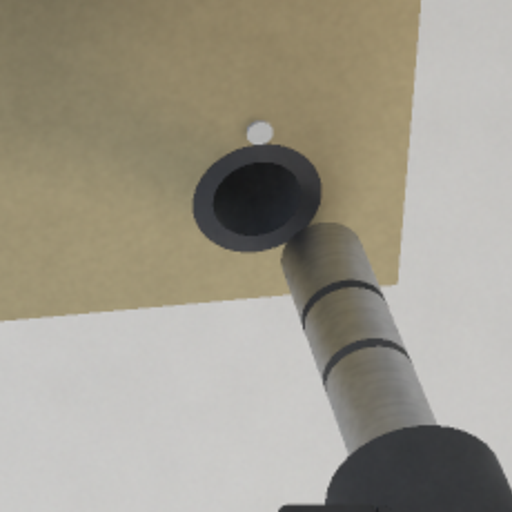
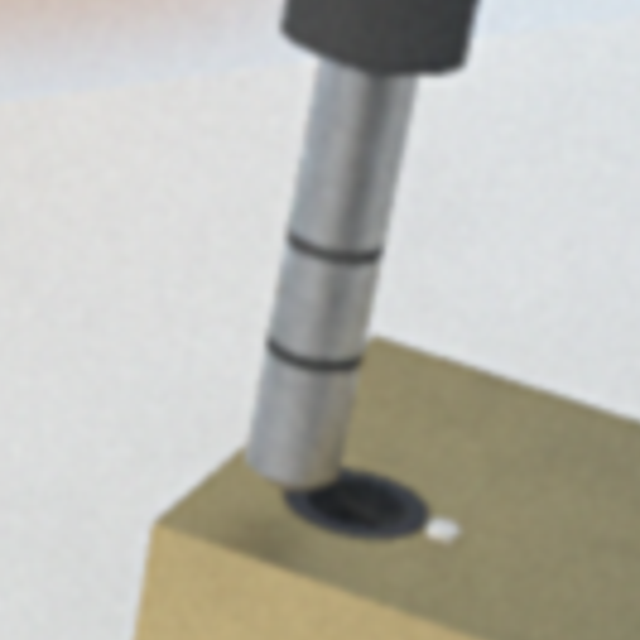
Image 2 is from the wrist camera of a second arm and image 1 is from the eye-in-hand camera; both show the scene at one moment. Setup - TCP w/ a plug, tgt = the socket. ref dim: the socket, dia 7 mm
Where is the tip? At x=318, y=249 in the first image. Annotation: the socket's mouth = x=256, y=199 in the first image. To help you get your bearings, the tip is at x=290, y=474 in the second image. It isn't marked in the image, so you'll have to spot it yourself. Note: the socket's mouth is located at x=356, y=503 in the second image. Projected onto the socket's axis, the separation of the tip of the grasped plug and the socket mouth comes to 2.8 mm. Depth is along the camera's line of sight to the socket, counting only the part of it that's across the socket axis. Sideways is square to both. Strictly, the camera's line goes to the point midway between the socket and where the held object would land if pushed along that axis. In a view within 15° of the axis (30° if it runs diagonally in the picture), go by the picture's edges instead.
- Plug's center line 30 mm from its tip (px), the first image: x=413, y=493
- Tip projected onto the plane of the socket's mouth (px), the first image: x=311, y=230
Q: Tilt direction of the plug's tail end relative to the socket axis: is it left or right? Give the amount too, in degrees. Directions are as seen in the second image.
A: Right, 1 degree
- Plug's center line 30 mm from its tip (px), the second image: x=373, y=43
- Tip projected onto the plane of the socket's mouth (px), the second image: x=283, y=511
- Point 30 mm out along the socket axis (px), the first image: x=340, y=436
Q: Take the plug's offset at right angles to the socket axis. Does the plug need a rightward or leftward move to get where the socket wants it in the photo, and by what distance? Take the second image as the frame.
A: Rightward, 5 mm
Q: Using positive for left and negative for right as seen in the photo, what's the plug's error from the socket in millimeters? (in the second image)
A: +5 mm
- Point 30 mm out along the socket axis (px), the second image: x=438, y=84
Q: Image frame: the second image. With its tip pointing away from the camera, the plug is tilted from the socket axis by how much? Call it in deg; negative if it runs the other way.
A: 0
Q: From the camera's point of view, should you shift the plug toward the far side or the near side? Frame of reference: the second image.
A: The far side
